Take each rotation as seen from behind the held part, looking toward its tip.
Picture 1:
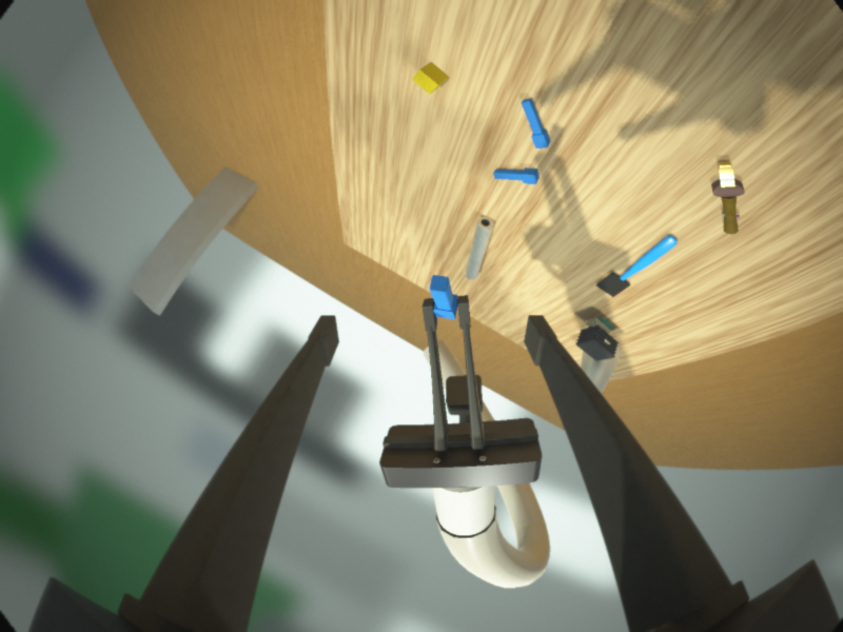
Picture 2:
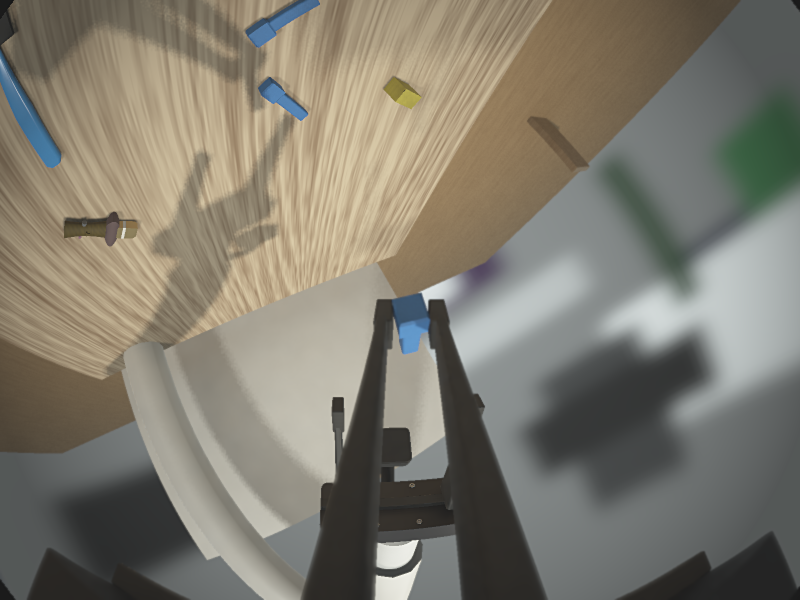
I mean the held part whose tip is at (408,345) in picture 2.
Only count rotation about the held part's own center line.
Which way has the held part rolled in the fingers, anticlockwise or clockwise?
anticlockwise
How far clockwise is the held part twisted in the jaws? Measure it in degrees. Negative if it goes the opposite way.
-14
